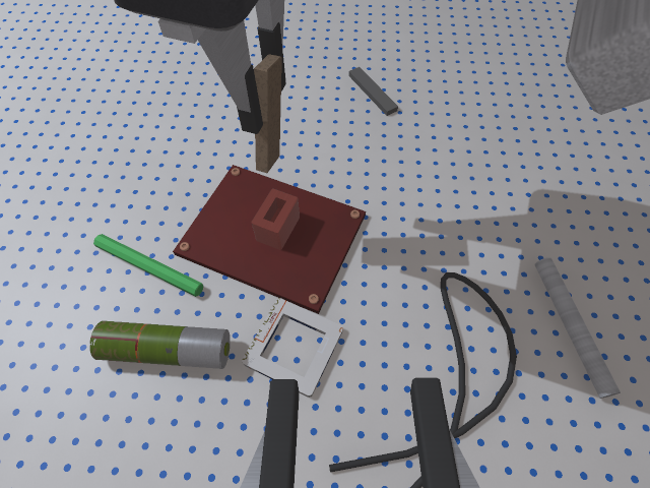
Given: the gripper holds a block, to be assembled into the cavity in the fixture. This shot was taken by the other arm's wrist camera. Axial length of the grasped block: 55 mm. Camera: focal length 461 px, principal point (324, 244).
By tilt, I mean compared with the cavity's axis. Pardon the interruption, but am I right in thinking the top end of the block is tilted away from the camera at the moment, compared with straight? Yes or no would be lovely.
Yes
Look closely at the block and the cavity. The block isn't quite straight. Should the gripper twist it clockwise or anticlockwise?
clockwise
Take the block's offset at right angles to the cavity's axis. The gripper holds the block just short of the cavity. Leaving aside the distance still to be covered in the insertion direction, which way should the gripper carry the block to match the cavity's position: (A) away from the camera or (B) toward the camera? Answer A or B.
B
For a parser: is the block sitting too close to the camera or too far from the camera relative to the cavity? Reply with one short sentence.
It is too far from the camera.
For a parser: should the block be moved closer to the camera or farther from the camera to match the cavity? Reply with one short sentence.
It should be moved closer to the camera.
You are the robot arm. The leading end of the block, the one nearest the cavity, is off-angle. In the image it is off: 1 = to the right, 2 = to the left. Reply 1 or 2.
2
